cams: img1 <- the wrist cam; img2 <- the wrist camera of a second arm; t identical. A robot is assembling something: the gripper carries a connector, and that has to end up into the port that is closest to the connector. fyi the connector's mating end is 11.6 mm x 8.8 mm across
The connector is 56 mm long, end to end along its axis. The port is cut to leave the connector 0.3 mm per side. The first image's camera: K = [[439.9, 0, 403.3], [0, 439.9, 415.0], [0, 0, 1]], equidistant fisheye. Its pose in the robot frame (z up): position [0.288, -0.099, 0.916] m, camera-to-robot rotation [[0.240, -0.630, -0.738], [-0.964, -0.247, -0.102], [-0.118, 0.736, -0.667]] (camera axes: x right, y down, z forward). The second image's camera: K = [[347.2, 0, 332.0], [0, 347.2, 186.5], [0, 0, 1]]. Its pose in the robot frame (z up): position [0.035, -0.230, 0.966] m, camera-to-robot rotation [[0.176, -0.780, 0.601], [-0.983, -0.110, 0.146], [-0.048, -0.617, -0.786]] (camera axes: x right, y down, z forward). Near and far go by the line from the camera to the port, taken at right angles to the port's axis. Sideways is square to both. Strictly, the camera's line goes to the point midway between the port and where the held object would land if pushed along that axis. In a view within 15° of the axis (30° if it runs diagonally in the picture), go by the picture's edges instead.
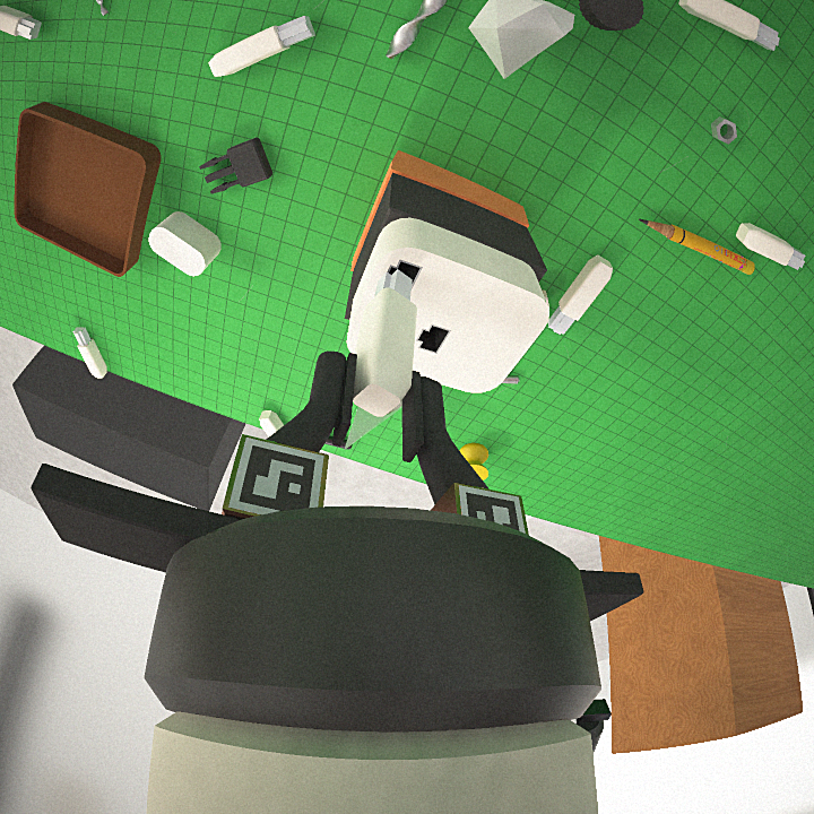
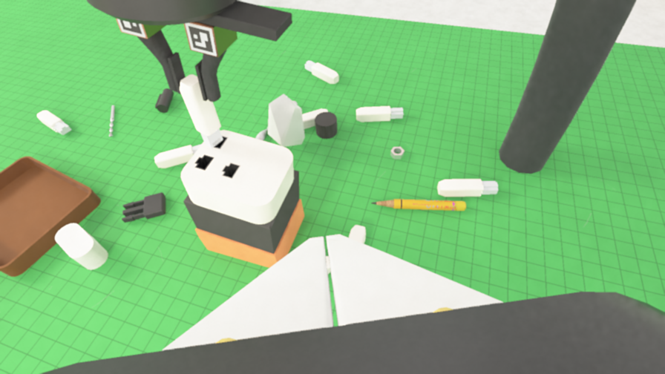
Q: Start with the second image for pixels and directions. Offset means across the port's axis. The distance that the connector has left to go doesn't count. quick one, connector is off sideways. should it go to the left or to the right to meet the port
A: to the right

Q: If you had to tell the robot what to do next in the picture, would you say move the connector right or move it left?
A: I'd say move it right.

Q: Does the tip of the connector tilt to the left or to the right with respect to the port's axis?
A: Right

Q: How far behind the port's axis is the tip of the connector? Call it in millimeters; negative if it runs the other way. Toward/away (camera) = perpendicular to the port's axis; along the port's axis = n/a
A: -0.7

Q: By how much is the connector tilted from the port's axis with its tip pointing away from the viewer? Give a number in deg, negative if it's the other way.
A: -2

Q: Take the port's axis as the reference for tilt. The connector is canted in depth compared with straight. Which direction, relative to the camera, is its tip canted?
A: Toward the camera

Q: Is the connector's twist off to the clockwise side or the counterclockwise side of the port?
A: clockwise

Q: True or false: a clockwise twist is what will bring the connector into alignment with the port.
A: False
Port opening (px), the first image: (404, 278)
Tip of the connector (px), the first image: (394, 284)
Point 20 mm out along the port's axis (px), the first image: (403, 311)
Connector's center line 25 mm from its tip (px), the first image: (387, 327)
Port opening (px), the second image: (219, 141)
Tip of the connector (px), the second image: (214, 142)
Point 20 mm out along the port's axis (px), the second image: (214, 122)
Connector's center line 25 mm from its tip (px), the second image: (204, 117)
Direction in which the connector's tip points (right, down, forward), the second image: [0.00, 0.60, 0.80]
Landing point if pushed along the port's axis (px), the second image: (214, 143)
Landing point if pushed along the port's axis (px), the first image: (394, 282)

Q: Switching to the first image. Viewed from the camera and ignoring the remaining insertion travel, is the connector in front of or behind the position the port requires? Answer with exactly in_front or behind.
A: behind
